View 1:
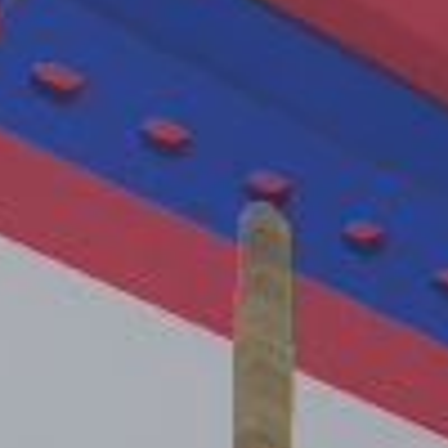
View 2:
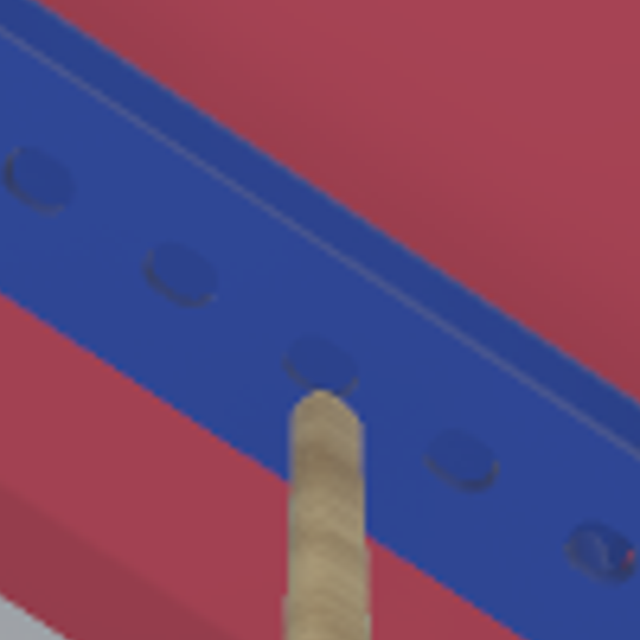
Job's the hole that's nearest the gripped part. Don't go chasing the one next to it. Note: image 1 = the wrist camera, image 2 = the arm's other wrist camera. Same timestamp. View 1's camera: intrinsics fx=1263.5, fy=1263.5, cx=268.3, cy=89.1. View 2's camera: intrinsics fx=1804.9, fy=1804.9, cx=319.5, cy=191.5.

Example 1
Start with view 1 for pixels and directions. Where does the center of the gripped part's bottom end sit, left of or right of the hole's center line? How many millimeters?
Left, 0.9 mm

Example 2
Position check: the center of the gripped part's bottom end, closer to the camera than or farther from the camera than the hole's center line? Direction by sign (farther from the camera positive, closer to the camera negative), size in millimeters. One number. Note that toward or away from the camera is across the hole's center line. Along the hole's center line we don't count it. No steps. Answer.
-2.4

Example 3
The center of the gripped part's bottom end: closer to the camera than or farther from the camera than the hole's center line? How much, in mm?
Closer, 2.4 mm

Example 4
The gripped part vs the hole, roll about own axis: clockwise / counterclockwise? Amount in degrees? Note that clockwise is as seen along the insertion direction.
Clockwise, 3°

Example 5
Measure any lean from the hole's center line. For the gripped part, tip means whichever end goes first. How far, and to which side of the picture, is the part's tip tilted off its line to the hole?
2° to the right

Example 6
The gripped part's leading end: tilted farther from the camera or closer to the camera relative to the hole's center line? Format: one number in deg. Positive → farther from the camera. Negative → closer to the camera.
12

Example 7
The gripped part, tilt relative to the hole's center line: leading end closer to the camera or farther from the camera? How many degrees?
Farther, 12°
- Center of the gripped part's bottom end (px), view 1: [264, 212]
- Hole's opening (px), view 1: [267, 190]
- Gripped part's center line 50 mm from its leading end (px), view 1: [262, 385]
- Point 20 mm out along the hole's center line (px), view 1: [274, 266]
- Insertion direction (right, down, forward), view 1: [-0.06, -0.52, 0.85]
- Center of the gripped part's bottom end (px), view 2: [326, 407]
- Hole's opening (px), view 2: [321, 368]
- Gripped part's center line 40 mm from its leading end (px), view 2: [327, 600]
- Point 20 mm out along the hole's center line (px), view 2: [311, 412]
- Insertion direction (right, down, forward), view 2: [0.06, -0.14, 0.99]
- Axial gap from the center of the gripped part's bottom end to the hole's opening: 9.2 mm
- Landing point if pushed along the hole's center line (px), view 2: [330, 387]
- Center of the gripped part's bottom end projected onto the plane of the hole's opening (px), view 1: [261, 179]

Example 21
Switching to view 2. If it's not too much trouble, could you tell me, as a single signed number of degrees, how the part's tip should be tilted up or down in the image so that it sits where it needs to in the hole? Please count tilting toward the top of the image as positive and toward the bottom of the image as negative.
-12°
